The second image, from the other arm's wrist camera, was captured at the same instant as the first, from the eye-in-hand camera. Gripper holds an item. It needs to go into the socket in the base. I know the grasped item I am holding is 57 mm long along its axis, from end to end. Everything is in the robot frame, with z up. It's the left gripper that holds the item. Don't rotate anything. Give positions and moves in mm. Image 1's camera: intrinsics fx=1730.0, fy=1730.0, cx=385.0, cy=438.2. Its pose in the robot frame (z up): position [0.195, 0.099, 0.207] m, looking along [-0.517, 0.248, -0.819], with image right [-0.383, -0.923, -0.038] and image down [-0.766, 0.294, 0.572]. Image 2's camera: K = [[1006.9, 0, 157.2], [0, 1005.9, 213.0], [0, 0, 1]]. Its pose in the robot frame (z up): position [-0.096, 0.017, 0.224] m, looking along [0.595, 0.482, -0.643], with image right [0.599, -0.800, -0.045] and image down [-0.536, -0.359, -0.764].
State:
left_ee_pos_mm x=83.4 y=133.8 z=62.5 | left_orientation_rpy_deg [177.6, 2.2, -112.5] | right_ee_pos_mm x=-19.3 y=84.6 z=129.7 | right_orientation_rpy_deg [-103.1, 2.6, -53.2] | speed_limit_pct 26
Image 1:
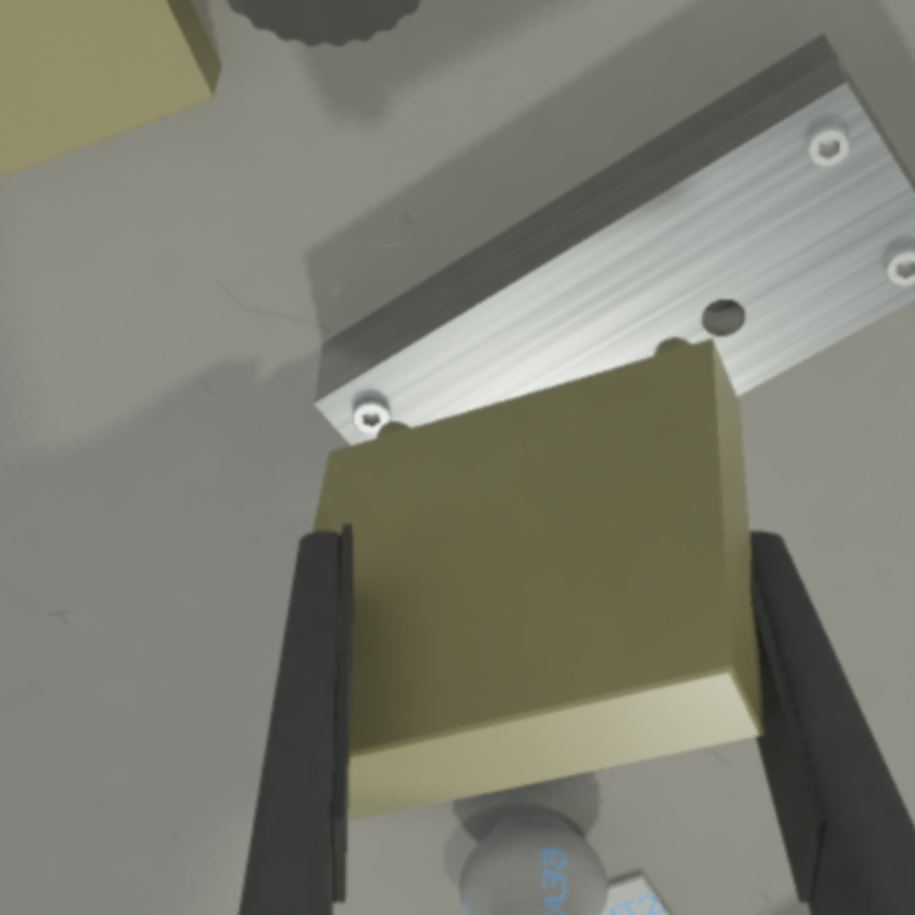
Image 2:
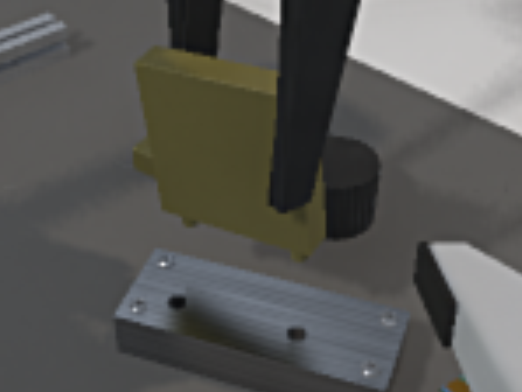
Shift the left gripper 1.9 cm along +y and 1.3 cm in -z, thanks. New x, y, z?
x=83.4 y=152.8 z=49.5

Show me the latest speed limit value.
26%
